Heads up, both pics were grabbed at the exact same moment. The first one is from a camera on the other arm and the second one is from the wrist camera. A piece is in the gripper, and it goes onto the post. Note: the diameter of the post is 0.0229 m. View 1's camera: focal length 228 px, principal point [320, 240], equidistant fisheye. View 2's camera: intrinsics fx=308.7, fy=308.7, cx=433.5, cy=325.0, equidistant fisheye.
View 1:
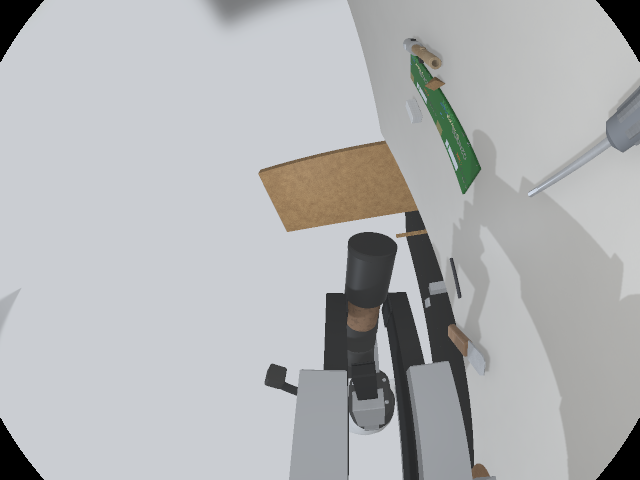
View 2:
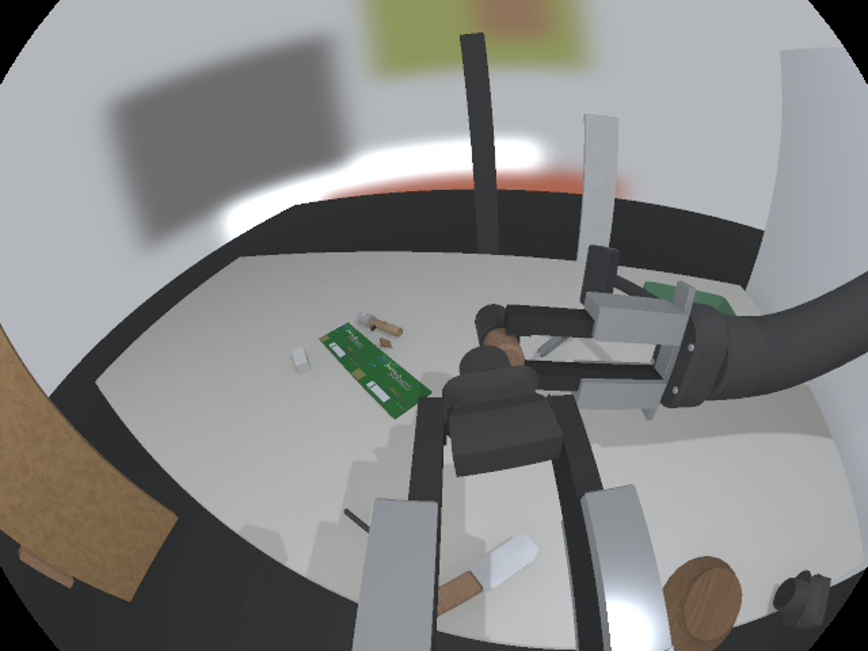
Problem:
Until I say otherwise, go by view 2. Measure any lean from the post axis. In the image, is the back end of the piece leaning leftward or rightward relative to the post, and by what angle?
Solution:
Rightward, 3°
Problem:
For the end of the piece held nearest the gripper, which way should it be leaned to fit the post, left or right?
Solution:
left
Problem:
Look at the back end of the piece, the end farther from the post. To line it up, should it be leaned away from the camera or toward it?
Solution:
Toward it
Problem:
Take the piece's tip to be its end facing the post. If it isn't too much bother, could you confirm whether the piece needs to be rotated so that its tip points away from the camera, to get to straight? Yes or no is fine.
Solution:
Yes
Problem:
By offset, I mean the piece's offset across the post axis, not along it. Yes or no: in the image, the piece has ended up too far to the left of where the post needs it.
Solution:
Yes
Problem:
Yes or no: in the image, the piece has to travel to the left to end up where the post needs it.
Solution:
No
